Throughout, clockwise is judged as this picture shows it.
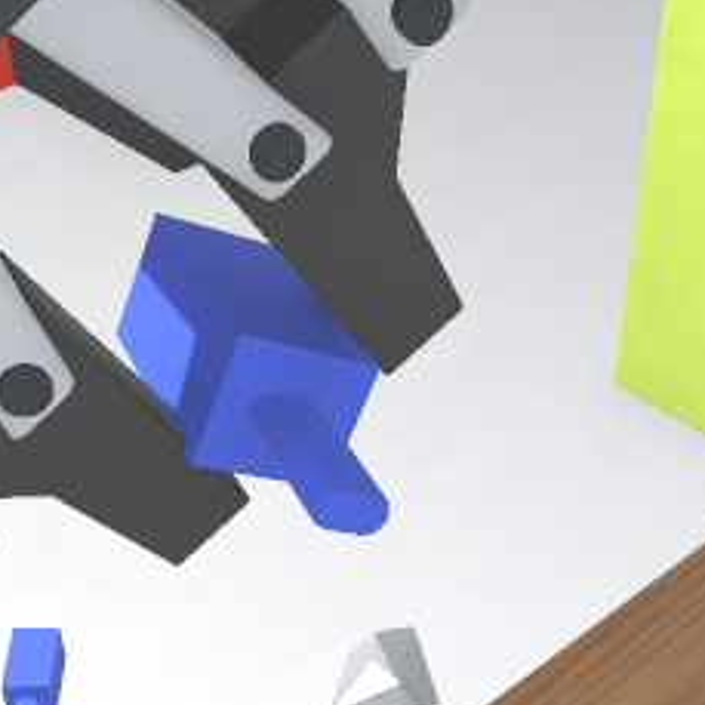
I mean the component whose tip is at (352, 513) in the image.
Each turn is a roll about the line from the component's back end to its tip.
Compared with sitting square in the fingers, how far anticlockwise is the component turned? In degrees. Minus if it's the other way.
30
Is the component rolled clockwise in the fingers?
No
